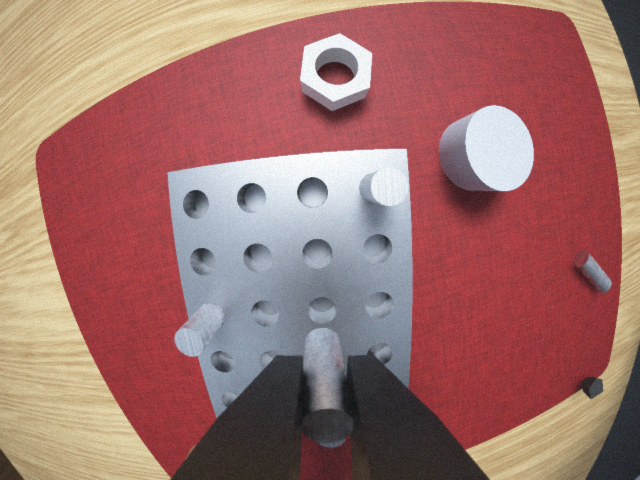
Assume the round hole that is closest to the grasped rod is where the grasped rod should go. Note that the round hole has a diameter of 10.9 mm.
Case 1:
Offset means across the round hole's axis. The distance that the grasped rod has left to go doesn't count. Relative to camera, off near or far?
Far
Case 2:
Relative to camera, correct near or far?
Near
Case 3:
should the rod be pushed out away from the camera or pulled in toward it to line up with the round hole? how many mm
pulled in toward the camera, 1 mm
